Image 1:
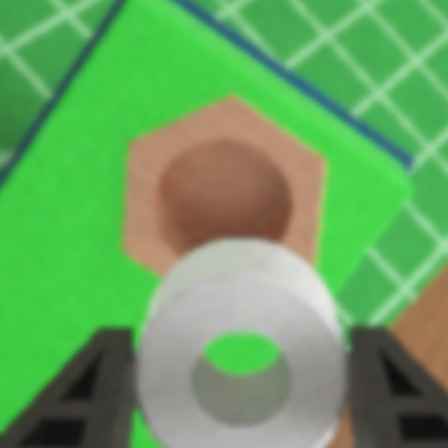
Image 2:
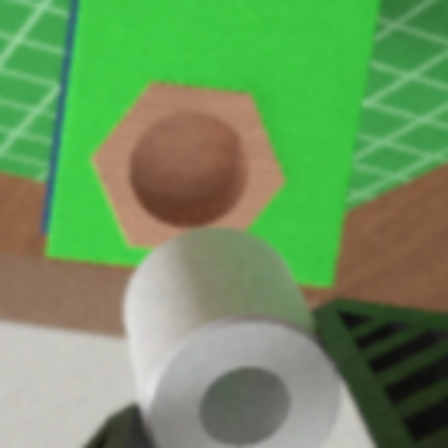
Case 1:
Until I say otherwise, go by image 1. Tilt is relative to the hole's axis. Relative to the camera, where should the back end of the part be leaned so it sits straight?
Away from the camera

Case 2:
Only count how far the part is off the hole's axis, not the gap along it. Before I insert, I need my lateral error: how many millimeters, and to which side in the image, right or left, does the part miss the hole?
4 mm, right

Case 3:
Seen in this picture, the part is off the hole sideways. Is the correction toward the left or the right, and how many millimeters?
Toward the left, 4 mm

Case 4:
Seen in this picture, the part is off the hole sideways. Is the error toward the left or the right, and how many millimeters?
Toward the right, 4 mm
